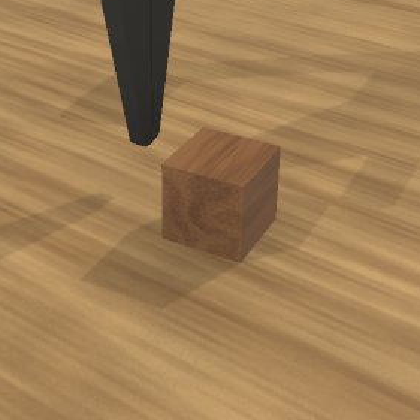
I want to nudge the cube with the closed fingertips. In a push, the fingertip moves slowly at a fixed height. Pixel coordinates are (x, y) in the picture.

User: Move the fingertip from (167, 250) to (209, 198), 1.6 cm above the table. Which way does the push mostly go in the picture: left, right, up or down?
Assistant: up

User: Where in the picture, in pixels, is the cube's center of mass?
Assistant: (221, 192)

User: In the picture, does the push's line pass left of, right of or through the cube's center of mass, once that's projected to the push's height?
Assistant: Through it

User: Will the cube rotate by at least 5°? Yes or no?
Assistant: No
